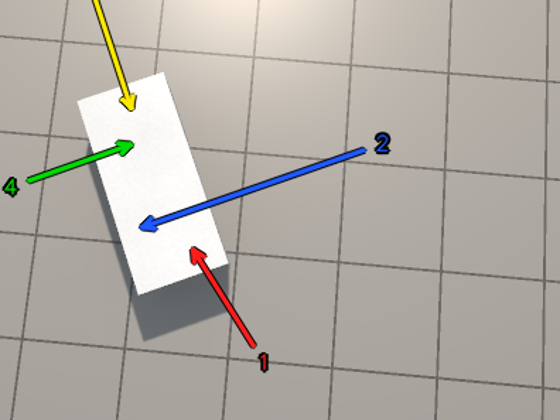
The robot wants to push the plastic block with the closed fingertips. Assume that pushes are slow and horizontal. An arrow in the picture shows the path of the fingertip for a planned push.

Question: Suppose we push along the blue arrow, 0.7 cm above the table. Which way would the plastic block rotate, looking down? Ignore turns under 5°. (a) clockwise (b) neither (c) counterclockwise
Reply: a
